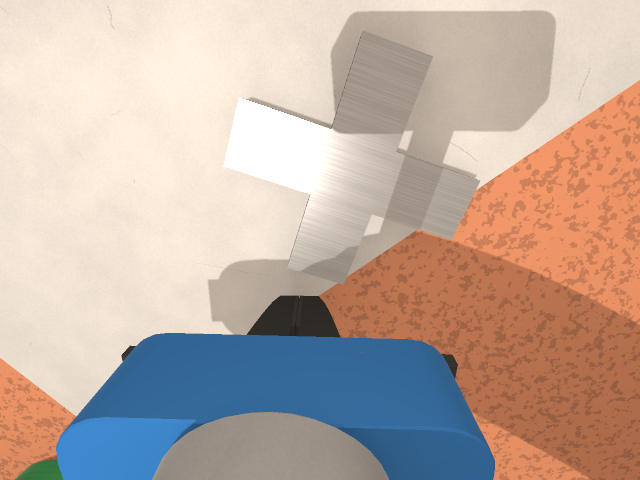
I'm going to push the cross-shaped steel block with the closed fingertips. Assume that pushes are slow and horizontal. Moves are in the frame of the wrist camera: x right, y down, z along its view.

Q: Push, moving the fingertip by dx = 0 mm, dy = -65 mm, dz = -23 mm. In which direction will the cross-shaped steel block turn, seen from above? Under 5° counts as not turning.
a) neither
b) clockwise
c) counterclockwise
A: b

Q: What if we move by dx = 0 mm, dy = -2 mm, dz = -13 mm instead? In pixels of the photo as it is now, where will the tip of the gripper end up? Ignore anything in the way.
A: (298, 312)

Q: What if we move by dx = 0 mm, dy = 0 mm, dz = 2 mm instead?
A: (300, 309)
